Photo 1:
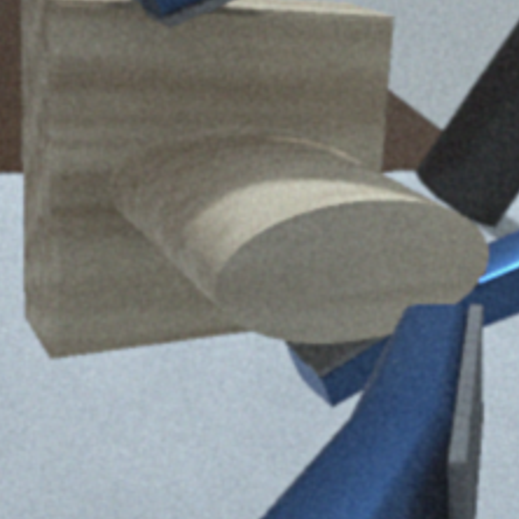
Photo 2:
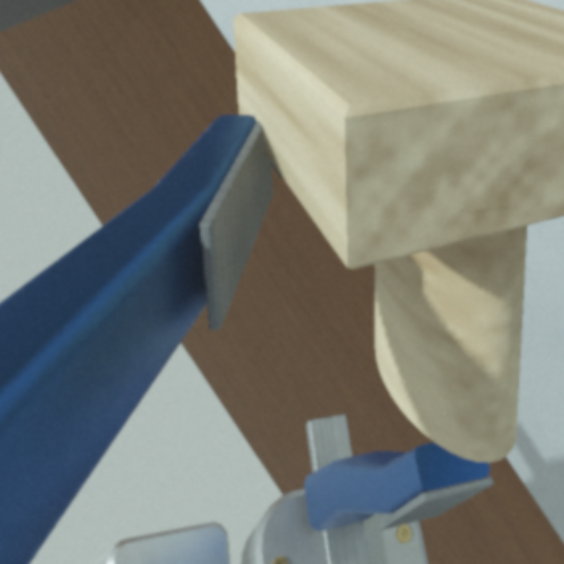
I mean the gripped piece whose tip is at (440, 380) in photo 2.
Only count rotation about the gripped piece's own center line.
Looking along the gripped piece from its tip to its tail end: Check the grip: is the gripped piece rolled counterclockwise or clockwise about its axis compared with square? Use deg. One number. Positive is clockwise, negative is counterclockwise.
25
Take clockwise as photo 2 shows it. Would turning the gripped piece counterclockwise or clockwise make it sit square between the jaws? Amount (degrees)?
25° clockwise
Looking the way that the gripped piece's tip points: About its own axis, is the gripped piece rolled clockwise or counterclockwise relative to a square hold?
Counterclockwise
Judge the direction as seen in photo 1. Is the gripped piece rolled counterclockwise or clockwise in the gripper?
Clockwise
